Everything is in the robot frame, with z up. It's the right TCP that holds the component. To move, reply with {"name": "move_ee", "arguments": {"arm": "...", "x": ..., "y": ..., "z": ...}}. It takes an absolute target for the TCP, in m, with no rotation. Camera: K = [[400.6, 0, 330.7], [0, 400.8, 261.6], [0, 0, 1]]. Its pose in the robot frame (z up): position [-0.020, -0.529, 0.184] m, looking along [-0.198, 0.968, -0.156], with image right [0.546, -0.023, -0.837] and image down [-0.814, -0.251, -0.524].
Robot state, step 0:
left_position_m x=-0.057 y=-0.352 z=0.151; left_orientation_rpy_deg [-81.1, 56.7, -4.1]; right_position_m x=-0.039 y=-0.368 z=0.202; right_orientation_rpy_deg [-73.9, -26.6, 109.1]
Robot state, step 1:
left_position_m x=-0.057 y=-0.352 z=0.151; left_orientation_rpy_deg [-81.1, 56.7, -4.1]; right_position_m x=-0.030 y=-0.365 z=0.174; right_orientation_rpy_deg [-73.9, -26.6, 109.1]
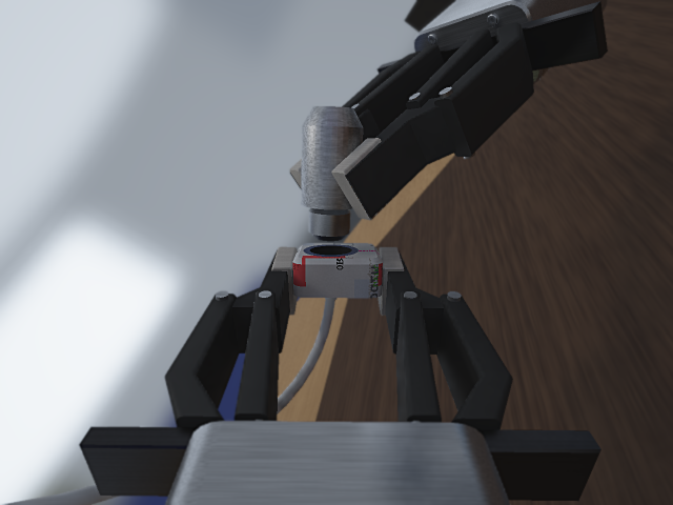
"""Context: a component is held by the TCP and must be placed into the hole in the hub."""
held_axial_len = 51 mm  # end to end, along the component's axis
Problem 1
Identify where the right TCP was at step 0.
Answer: x=-0.039 y=-0.368 z=0.202
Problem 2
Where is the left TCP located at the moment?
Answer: x=-0.057 y=-0.352 z=0.151
